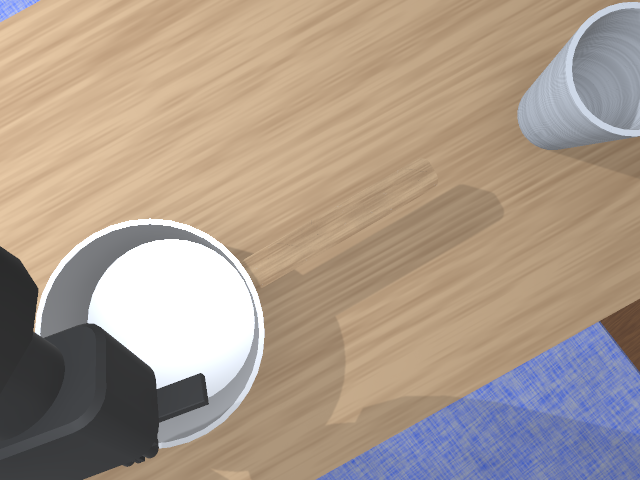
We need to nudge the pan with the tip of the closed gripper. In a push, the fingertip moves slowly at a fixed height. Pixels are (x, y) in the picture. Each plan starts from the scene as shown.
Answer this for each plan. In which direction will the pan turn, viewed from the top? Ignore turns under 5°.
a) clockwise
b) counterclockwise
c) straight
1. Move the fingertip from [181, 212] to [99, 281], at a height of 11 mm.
b
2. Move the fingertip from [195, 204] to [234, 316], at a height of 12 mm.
a
